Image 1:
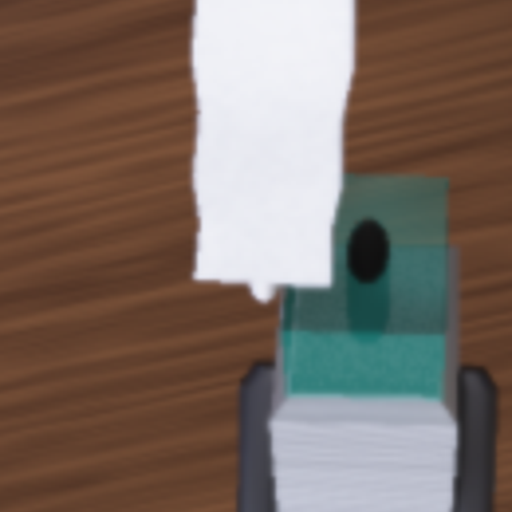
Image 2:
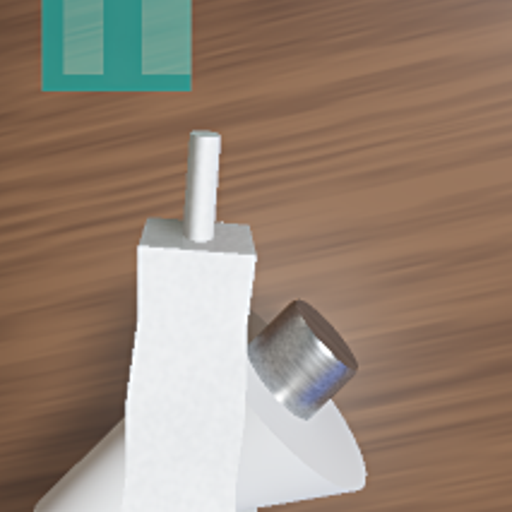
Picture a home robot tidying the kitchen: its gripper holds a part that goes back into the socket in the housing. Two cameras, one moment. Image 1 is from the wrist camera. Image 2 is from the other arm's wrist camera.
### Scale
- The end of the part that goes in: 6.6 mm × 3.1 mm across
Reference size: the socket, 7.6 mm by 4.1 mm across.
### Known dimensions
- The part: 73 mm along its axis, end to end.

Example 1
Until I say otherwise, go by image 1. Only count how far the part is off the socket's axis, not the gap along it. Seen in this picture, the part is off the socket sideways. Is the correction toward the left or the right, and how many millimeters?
Toward the right, 9.3 mm

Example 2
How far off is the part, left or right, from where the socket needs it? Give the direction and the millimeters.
9.3 mm left

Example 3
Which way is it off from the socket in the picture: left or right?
Left

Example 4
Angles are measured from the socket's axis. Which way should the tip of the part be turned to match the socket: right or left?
Right

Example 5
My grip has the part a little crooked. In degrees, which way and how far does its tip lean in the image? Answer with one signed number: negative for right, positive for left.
4°

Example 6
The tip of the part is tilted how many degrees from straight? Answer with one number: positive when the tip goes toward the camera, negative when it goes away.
-3°

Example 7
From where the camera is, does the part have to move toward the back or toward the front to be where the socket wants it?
back
